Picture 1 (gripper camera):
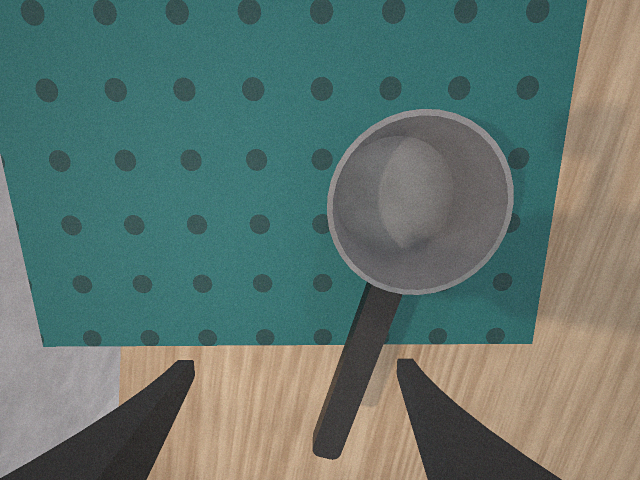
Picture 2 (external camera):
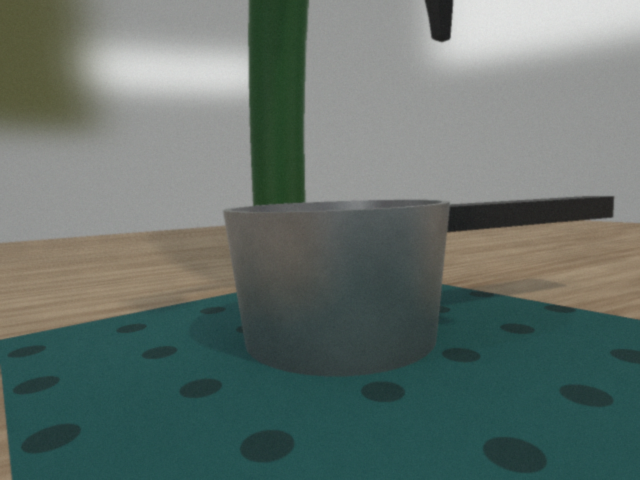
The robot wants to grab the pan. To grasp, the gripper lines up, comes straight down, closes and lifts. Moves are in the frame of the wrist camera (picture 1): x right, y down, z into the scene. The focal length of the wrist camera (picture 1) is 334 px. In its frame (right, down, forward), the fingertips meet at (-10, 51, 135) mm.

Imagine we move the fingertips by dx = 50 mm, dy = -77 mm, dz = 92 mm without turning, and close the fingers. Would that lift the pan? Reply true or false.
true
